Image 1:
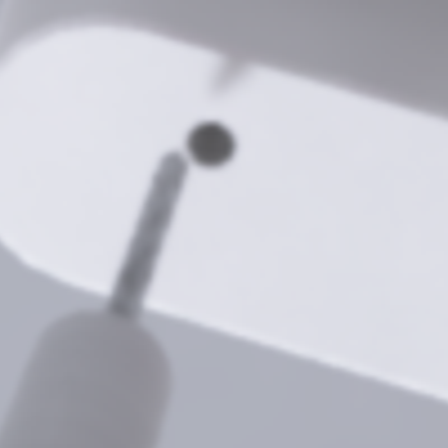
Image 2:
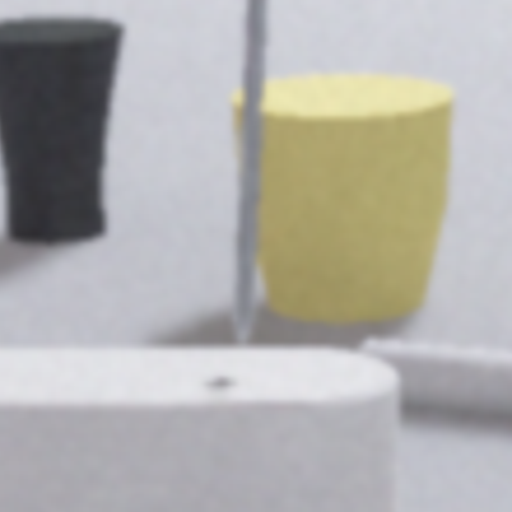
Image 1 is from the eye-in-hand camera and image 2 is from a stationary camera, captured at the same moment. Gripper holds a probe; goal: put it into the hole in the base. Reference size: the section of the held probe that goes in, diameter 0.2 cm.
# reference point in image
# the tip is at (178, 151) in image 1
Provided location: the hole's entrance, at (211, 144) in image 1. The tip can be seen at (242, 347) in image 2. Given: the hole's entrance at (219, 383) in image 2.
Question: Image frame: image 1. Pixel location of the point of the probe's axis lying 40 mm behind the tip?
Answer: (94, 392)
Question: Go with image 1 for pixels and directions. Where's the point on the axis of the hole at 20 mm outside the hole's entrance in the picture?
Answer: (202, 251)
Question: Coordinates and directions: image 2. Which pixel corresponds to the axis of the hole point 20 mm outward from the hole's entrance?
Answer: (213, 167)
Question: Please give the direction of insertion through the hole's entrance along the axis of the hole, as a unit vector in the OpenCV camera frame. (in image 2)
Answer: [0.01, 0.96, 0.29]
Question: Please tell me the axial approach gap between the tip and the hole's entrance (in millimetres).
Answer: 3.4 mm
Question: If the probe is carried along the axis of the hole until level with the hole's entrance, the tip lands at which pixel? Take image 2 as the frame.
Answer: (243, 382)
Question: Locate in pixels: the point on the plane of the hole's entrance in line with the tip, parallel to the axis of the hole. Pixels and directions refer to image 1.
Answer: (180, 135)
